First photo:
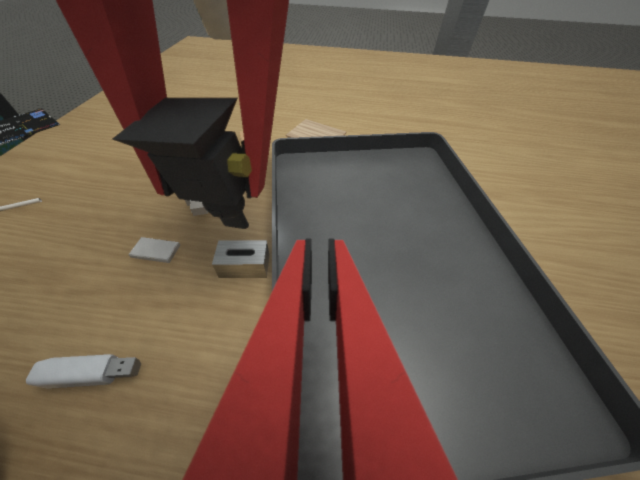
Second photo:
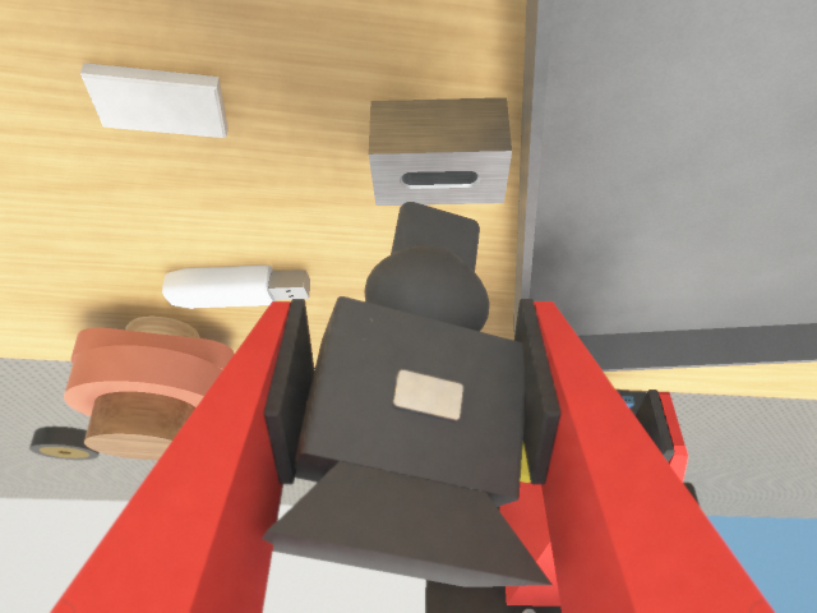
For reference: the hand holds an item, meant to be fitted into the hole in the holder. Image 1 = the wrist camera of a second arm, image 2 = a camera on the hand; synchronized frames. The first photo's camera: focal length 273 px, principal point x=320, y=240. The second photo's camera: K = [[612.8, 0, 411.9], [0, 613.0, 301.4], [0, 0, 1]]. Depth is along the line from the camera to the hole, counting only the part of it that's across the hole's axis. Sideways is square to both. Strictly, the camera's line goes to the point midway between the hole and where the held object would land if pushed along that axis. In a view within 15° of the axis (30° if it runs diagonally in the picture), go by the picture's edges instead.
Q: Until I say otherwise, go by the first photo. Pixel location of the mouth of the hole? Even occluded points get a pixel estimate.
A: x=240, y=252

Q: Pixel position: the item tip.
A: x=236, y=225

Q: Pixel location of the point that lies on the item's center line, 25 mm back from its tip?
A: x=219, y=193

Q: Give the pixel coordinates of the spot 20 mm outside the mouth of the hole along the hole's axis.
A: x=233, y=231

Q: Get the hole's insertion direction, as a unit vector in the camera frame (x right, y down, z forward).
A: [-0.02, 0.63, 0.78]

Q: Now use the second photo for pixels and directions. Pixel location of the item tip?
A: x=440, y=216

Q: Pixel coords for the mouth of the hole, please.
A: x=439, y=180

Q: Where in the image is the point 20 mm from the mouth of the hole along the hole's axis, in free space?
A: x=441, y=253

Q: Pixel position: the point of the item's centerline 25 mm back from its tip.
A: x=423, y=324

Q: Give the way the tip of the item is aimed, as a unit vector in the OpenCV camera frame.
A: [0.15, -0.88, 0.46]

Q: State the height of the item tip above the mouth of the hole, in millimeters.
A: 16.3

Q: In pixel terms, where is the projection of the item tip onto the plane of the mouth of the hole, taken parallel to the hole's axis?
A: x=438, y=155

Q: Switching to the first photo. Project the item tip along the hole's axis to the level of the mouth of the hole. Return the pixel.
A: x=242, y=241

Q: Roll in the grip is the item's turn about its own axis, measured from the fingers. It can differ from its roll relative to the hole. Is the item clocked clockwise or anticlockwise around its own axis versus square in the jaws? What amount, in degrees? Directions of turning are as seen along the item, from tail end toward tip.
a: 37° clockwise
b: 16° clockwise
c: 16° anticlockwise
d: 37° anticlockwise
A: b

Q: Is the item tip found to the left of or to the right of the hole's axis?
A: right

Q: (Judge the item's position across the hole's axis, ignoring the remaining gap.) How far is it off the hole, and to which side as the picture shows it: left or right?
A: 3.0 mm to the right

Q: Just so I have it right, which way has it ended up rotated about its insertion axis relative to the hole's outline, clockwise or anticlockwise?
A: Clockwise

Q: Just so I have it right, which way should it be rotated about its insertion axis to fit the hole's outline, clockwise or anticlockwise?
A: Anticlockwise

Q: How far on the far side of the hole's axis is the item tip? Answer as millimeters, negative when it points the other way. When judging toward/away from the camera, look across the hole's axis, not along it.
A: +7.7

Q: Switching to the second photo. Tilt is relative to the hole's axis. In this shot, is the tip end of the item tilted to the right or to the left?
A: It's tilted to the right.
